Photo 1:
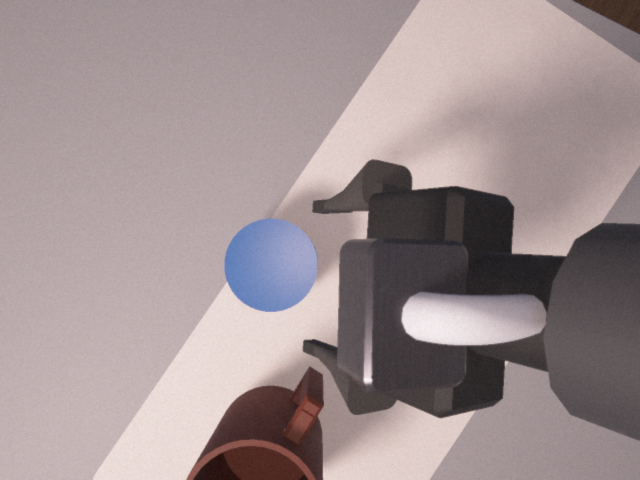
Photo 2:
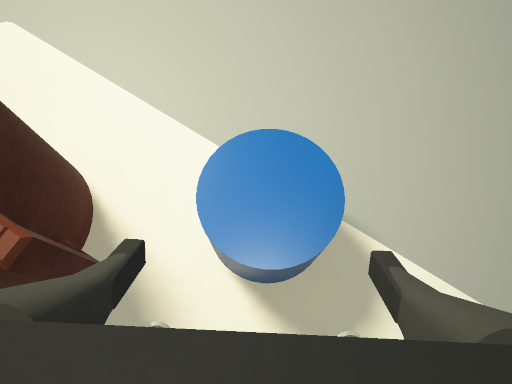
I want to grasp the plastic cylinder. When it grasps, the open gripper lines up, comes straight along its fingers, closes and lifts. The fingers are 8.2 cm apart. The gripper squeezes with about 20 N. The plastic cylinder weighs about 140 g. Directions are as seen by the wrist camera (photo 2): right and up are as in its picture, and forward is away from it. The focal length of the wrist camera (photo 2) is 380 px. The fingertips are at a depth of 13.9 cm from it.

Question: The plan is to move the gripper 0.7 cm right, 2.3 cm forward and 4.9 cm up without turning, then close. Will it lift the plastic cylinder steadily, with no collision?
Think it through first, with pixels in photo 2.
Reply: Open fingertips: (178, 130) and (369, 138)
Their height above the table: 5.9 cm
Way in: clear.
Between the pads: nothing. They close 0.9 cm short of it.
Answer: No.
